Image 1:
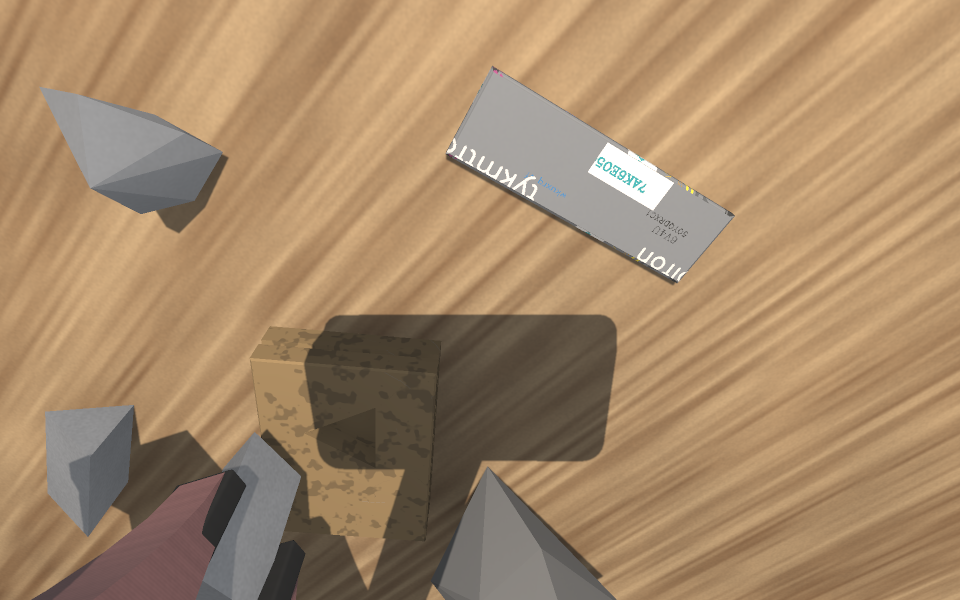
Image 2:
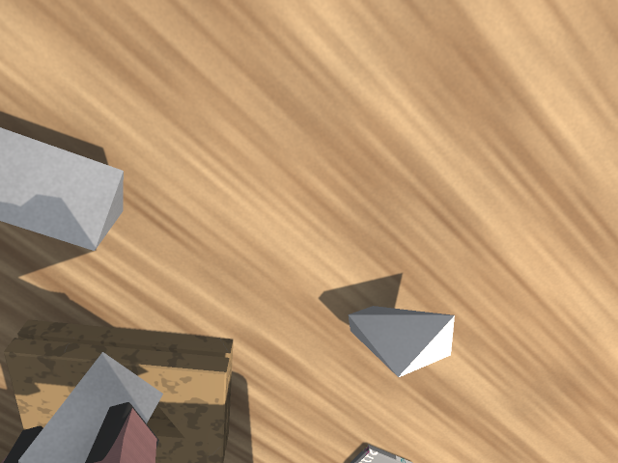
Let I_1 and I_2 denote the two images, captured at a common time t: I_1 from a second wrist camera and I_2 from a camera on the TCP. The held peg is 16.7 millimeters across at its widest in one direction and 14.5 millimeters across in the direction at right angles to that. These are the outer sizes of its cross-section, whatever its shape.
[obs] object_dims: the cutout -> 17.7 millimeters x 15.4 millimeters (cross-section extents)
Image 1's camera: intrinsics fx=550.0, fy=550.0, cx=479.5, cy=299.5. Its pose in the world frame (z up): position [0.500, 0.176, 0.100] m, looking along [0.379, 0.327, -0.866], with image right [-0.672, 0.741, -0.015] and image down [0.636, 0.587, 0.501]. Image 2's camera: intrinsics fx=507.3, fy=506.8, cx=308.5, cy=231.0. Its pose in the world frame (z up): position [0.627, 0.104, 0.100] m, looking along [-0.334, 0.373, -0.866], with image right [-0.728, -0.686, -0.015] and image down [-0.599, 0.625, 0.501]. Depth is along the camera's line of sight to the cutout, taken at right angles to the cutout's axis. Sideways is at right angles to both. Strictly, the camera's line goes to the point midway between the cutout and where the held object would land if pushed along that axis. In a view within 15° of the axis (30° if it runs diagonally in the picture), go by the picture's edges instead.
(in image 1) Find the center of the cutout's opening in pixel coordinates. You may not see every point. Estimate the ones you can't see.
[351, 437]

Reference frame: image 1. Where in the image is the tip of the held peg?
[260, 459]

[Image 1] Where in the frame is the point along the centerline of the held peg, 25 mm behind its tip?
[211, 580]

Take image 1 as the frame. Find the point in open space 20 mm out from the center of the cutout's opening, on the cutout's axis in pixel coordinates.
[328, 514]

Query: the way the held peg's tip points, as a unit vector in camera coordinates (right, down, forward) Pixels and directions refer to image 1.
[0.03, -0.63, 0.77]

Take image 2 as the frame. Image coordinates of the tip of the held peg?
[123, 383]

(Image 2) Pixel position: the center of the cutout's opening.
[150, 422]

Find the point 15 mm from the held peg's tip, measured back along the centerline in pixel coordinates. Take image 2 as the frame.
[88, 436]

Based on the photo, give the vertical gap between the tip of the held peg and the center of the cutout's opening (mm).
4.5 mm

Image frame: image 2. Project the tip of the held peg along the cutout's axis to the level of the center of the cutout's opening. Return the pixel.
[130, 368]

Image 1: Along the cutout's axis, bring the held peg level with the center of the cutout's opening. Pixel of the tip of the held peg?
[267, 444]

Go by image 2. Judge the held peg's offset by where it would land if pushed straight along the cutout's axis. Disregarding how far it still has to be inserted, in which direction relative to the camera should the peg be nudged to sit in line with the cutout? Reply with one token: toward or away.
away

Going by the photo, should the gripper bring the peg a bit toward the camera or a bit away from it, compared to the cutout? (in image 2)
A bit away from the camera, 16.5 mm.

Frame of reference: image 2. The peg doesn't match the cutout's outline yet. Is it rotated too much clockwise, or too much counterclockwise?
It's rotated too much counterclockwise.

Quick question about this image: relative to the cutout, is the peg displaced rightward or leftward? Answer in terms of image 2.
It's displaced leftward.

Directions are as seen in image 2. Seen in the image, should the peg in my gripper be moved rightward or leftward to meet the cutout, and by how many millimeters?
Rightward, 9.3 mm

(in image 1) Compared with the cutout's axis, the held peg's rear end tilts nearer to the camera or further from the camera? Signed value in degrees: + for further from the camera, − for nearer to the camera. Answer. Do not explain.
+9
